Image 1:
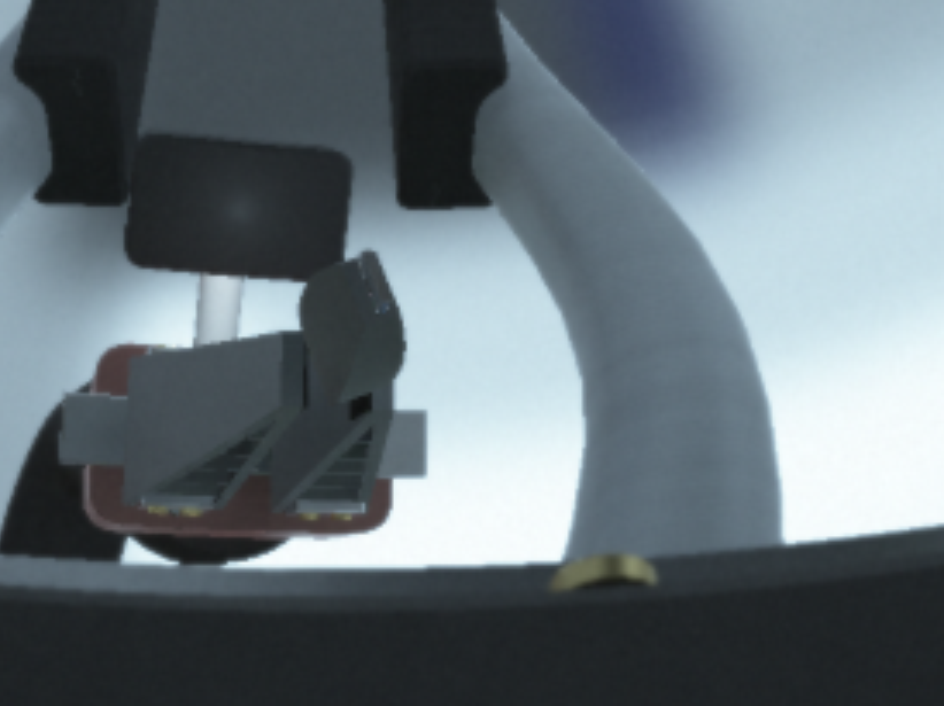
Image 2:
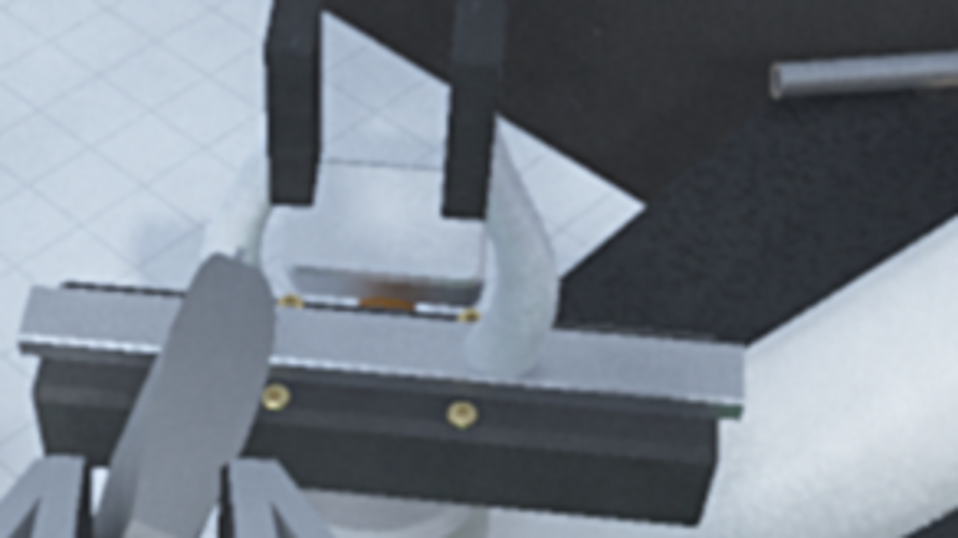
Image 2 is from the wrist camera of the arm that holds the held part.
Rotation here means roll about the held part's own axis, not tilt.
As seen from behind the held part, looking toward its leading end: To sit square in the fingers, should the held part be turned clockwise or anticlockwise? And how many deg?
Anticlockwise, 21°
